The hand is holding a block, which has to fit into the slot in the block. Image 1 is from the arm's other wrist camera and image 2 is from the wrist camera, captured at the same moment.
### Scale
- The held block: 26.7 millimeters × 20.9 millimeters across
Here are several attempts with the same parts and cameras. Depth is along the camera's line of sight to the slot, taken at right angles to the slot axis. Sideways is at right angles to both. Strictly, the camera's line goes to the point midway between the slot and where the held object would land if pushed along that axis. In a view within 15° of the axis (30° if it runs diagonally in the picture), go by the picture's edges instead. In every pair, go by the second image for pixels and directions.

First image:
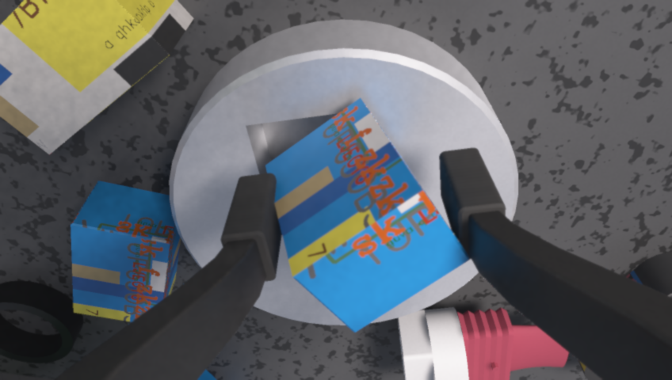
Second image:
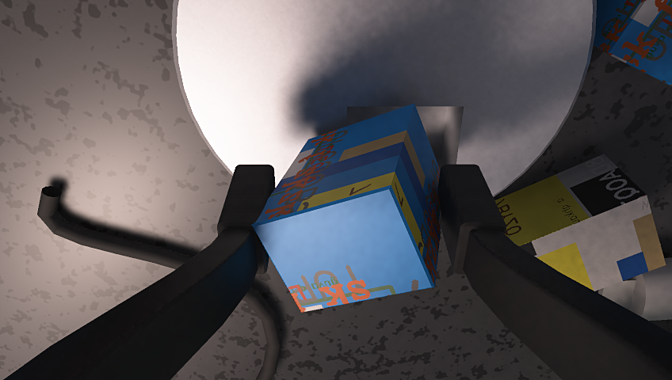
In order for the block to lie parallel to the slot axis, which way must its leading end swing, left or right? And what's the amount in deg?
Left, 13 deg
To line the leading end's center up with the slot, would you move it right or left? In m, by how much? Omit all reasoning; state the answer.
Right, 0.007 m
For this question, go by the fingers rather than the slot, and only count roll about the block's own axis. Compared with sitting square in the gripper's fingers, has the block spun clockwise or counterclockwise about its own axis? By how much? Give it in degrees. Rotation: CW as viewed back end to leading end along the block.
Counterclockwise, 25 deg
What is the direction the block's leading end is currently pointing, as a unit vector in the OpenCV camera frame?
[0.23, -0.49, 0.84]

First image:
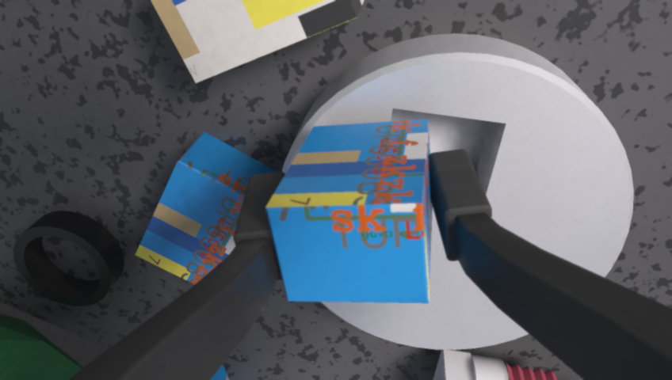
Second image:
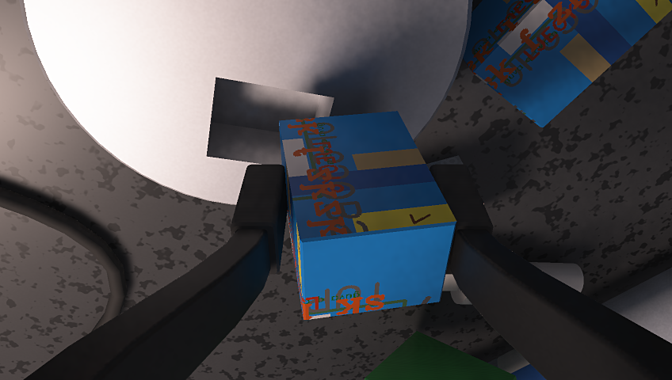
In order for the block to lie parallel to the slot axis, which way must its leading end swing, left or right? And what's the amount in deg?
Right, 4 deg
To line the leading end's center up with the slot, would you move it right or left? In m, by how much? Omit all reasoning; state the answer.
Left, 0.016 m
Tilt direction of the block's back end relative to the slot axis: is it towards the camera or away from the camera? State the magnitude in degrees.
Away, 1 deg
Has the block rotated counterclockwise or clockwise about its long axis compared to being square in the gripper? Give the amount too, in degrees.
0 deg
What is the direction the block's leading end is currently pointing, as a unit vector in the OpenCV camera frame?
[-0.17, -0.62, 0.77]

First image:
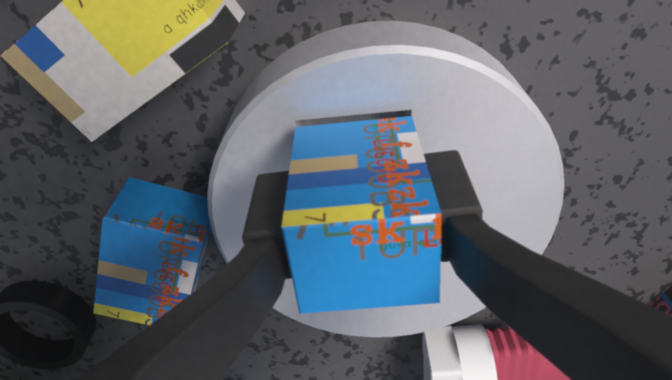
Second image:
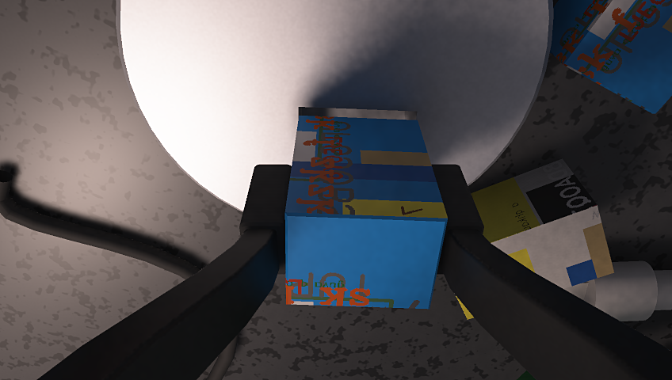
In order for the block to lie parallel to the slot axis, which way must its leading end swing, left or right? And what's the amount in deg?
0 deg
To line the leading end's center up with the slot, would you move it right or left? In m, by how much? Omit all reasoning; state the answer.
0.000 m
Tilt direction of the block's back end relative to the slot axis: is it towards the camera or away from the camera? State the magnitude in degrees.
0 deg
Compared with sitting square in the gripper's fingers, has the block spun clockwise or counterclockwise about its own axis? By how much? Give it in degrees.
Clockwise, 2 deg
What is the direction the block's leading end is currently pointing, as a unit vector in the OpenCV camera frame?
[0.00, -0.55, 0.84]

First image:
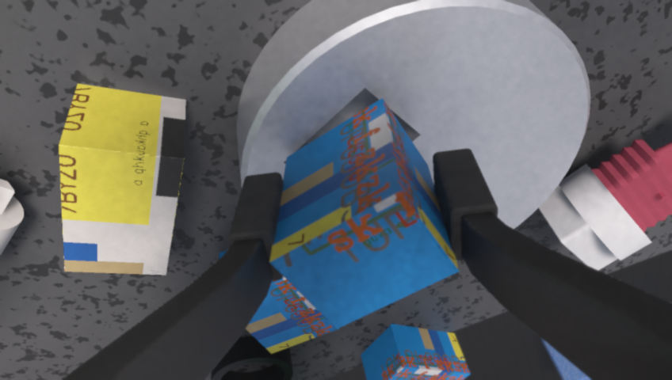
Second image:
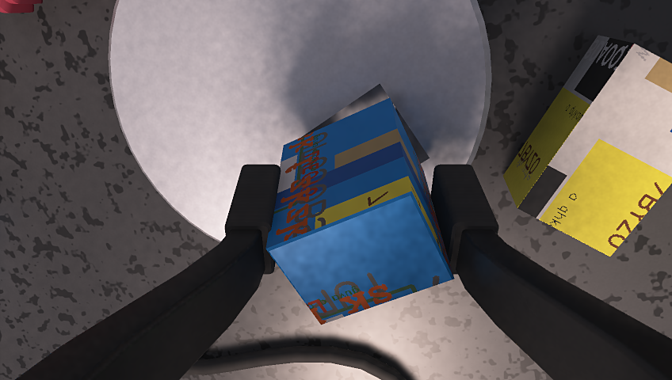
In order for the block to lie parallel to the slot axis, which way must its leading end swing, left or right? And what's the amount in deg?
Right, 13 deg
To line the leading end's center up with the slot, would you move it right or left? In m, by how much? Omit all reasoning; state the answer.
0.000 m
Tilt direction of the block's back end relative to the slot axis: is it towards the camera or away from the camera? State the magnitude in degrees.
Away, 8 deg
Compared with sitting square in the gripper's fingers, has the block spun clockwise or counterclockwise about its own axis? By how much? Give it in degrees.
Counterclockwise, 26 deg
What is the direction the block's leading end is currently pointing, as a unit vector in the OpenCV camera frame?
[0.00, -0.55, 0.84]

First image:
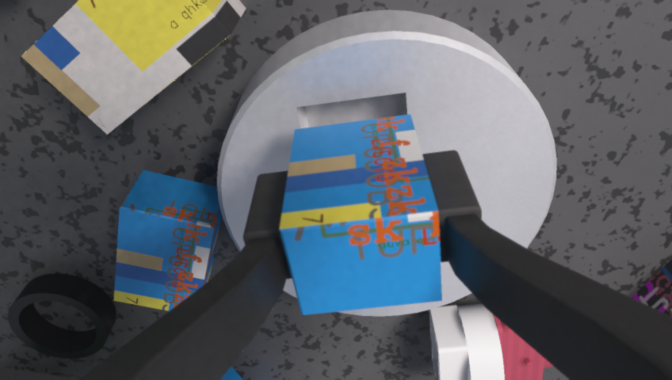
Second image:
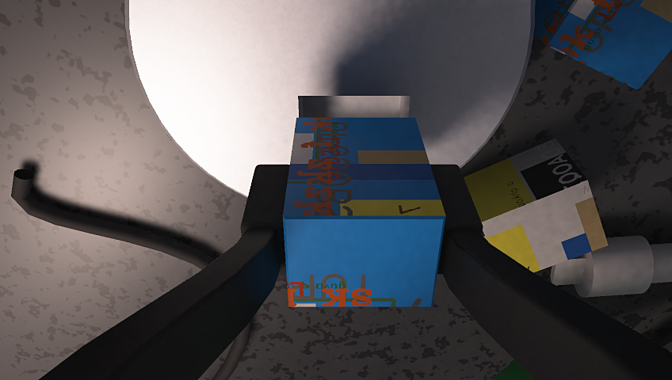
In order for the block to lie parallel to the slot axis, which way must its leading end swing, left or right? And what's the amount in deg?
0 deg
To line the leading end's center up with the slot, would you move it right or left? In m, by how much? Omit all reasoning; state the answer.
0.000 m
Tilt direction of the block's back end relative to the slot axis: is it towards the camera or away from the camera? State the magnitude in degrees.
0 deg
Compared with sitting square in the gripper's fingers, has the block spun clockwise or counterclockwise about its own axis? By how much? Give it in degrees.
0 deg
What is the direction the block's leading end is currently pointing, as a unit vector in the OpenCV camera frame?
[0.00, -0.55, 0.84]
